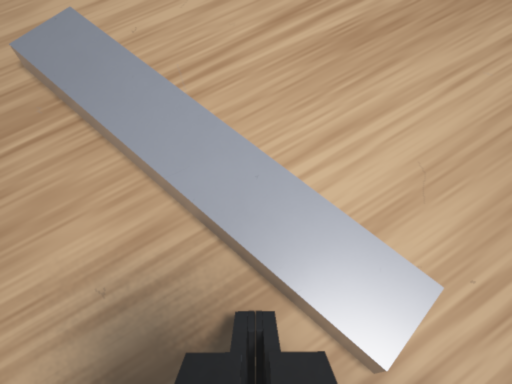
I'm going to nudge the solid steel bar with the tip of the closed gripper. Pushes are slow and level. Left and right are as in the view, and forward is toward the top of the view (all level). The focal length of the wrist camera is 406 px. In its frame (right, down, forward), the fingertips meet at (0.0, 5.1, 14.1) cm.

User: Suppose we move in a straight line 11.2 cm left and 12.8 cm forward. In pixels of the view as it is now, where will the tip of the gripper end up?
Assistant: (27, 63)

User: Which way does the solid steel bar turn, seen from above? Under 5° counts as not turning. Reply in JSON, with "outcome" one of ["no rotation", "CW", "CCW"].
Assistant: {"outcome": "no rotation"}
